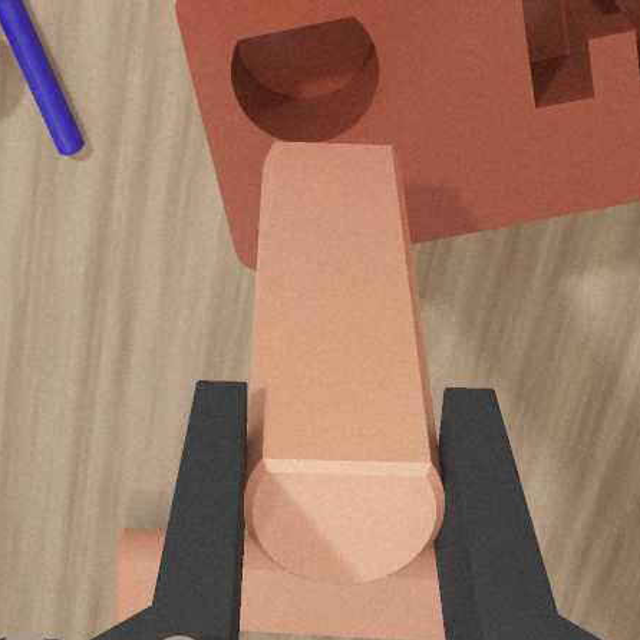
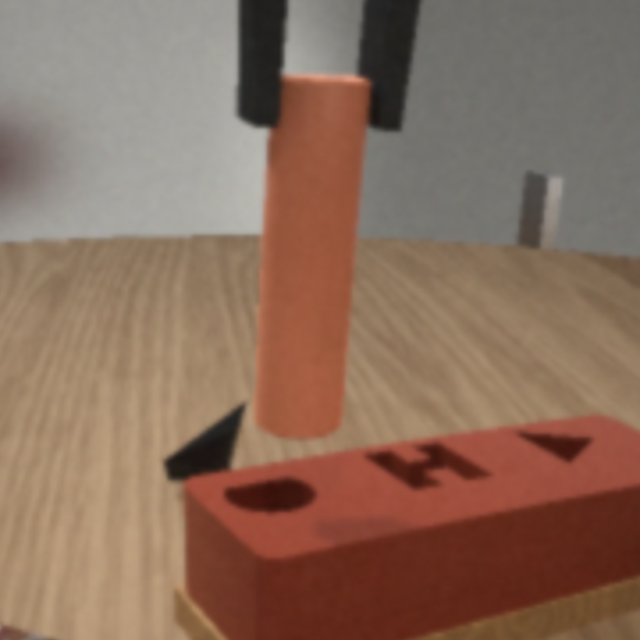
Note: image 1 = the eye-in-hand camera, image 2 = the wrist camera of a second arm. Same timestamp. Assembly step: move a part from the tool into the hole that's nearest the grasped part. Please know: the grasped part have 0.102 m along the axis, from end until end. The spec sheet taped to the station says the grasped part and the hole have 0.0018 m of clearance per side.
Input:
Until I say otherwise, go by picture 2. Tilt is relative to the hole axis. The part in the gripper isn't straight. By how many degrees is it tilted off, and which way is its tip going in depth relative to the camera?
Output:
3.3°, tip away from the camera
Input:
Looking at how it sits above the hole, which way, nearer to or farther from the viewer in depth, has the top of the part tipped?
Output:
Toward the viewer
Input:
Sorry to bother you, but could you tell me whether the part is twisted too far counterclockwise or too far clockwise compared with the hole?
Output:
Clockwise
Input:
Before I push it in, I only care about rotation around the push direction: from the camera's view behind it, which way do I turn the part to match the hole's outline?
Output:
Counterclockwise
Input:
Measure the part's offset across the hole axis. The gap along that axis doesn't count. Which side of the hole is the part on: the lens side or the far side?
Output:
the lens side
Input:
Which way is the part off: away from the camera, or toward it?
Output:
toward
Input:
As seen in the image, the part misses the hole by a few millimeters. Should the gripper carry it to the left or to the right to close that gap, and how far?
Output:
To the left, 7.8 mm
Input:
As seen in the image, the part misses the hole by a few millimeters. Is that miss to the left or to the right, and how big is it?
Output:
To the right, 7.8 mm
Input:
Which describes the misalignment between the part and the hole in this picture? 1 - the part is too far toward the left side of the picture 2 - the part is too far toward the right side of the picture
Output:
2
